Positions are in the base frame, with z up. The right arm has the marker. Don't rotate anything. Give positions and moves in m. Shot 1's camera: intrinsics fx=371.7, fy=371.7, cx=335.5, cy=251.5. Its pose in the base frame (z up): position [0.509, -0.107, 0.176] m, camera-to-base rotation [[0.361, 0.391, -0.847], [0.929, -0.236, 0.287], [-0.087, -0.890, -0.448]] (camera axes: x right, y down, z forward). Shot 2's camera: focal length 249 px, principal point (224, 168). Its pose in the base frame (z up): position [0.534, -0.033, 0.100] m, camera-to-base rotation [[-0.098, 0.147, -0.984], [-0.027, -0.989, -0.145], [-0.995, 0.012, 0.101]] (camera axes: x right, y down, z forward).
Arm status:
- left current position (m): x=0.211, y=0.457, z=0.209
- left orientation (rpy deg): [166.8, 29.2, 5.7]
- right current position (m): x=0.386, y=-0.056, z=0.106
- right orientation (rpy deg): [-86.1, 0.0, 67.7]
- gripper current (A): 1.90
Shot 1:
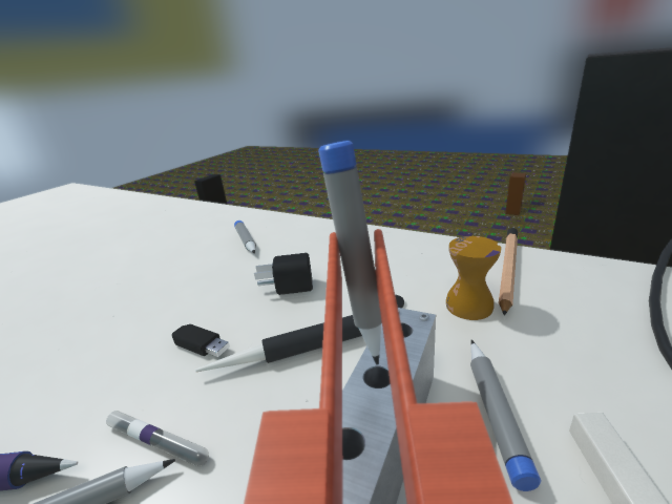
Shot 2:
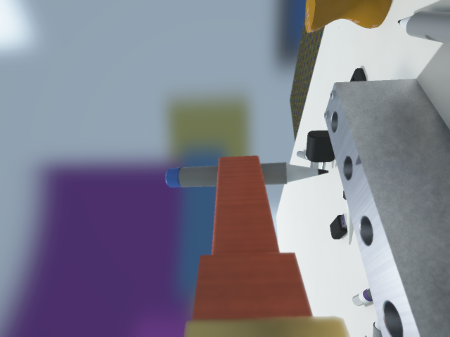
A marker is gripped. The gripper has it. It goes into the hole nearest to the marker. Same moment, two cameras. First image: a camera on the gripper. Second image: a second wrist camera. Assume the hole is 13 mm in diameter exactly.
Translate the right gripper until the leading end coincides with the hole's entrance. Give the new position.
x=0.383, y=-0.055, z=0.095
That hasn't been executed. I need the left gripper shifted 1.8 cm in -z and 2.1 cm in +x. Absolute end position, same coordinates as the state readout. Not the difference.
x=0.232, y=0.457, z=0.191
